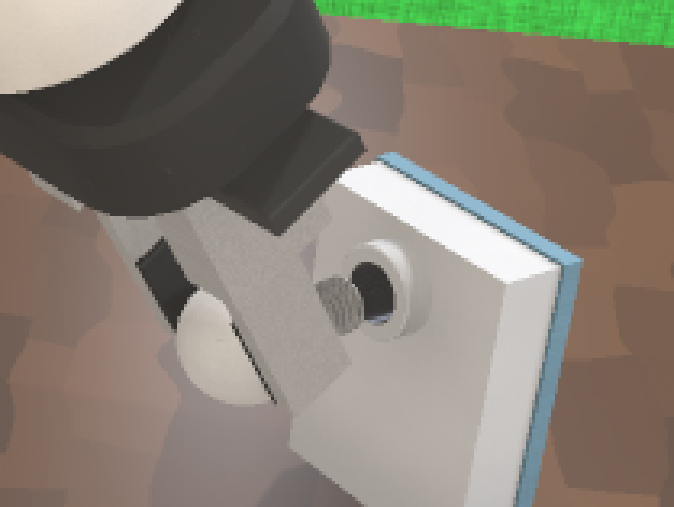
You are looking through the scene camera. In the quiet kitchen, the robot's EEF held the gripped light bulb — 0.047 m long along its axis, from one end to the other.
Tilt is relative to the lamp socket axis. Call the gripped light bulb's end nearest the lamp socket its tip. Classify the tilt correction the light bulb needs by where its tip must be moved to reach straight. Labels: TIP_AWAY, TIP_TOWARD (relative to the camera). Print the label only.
TIP_TOWARD
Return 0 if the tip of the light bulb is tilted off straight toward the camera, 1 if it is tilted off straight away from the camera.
1
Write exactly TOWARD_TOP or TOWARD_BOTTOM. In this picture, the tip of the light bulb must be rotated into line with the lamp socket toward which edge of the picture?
TOWARD_BOTTOM
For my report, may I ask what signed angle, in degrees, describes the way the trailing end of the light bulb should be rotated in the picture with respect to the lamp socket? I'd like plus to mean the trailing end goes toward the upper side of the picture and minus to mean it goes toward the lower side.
+2.3°
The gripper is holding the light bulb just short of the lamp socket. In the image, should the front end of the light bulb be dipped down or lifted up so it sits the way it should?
down
